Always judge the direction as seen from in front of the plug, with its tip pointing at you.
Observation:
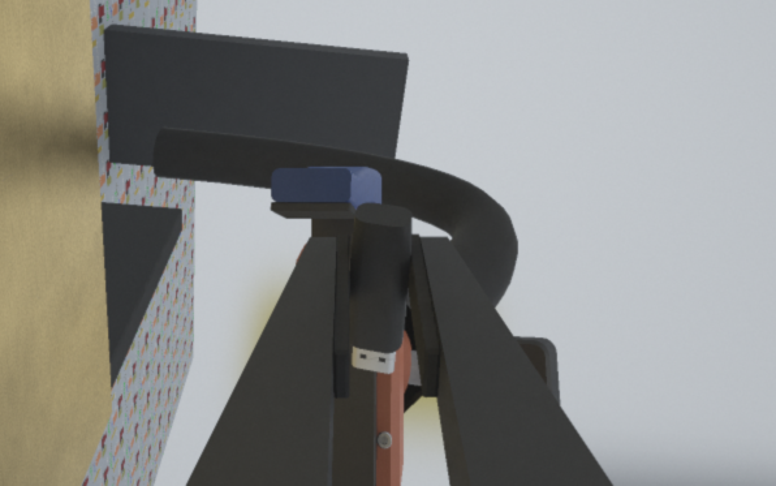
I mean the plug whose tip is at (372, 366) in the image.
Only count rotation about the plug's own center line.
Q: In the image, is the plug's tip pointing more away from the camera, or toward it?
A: Away
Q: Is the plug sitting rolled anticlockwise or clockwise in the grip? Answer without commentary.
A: Anticlockwise
